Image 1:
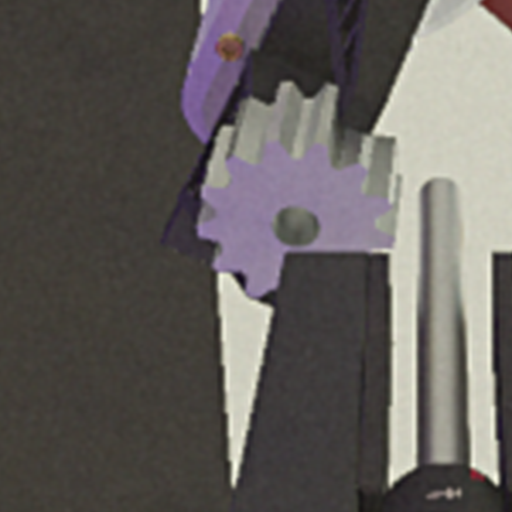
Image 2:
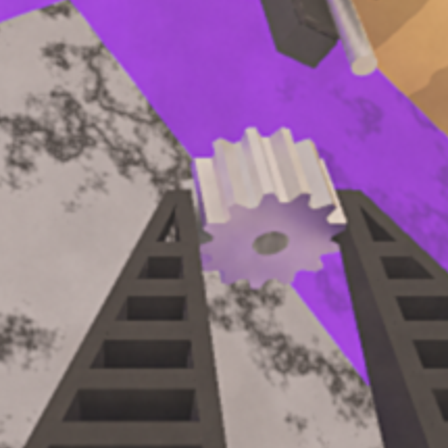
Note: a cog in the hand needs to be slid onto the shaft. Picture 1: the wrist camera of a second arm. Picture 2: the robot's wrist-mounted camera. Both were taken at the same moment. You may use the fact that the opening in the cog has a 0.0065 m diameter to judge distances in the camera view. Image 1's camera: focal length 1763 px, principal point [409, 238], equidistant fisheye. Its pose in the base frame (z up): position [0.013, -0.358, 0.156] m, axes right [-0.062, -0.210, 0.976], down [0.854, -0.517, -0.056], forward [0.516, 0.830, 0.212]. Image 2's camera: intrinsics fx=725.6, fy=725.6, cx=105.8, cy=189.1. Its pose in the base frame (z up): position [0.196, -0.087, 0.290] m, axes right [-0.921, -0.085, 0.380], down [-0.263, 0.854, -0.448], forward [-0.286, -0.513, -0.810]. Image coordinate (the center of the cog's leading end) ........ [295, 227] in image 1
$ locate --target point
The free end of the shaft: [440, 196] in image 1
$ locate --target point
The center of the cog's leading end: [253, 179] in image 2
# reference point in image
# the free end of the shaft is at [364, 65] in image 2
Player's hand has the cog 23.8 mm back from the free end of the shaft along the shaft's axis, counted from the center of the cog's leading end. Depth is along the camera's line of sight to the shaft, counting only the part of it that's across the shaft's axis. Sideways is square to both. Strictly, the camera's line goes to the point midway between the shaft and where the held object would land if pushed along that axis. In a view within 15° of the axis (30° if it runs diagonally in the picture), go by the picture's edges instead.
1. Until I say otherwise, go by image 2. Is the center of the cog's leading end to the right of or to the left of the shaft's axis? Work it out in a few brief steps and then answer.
Leading end at [253, 179], shaft at [364, 65]
Gap along the axis ≈ 23.8 mm
Pushed straight on, it lands at [237, 97]
Its miss has a component of 130.6 px to the left
Scale that way ≈ 5.01 px/mm
Offset = 130.6 / 5.01 = 26.1 mm
Final answer: left

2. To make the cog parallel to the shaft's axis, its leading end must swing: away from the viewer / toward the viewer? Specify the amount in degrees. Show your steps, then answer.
If it were straight, the cog would be seen about 48° from end-on
It's seen about 47° from end-on
Its back end leans 48 - 47 = 1° toward the viewer, so its leading end points away from the viewer
Final answer: toward, 1°
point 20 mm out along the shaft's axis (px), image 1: [439, 116]
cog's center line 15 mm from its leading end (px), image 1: [307, 168]
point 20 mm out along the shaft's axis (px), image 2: [390, 132]
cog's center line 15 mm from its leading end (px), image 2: [269, 239]
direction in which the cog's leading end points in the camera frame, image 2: [-0.05, -0.72, 0.69]
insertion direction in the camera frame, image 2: [0.00, -0.74, 0.68]
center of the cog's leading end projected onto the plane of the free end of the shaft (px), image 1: [283, 328]

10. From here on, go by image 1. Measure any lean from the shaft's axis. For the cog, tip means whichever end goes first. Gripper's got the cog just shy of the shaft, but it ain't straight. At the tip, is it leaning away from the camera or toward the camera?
Away

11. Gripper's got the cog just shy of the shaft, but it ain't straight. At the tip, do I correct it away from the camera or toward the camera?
Toward

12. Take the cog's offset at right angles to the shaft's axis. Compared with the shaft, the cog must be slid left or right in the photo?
Right

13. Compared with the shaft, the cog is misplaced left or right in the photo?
Left
